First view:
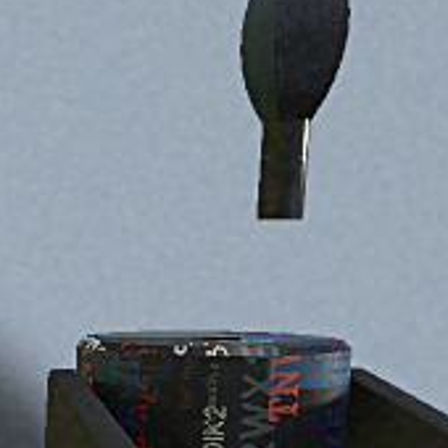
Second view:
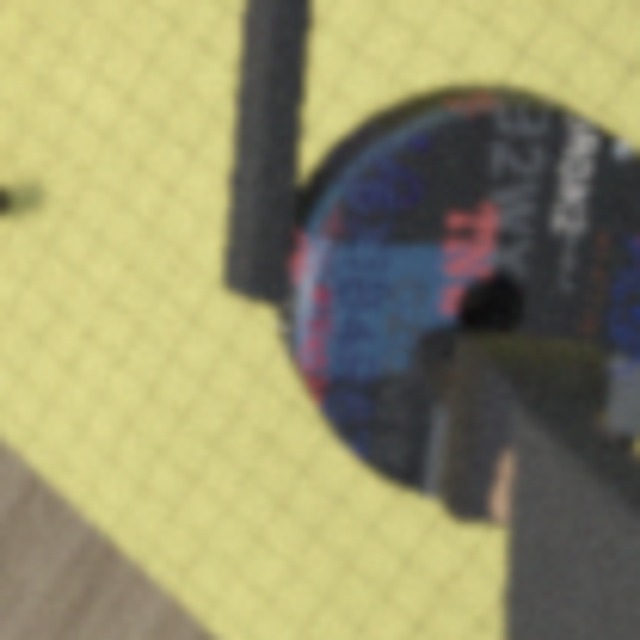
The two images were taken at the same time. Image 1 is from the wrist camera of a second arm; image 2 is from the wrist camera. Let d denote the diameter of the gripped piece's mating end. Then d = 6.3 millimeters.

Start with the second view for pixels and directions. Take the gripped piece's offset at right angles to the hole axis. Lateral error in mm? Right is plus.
-8.1 mm

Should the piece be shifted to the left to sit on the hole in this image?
No

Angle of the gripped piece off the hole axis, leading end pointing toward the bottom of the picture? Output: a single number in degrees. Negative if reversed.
2
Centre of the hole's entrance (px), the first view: [218, 338]
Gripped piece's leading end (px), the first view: [279, 219]
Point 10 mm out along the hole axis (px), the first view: [222, 268]
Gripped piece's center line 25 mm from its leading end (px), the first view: [292, 33]
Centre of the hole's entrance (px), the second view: [492, 309]
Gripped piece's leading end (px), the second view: [444, 358]
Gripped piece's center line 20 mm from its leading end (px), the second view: [504, 415]
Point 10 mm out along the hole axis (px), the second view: [519, 336]
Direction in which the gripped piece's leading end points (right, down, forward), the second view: [-0.01, -0.29, 0.96]
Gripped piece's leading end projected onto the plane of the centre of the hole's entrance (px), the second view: [404, 310]
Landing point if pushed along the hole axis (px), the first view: [272, 337]
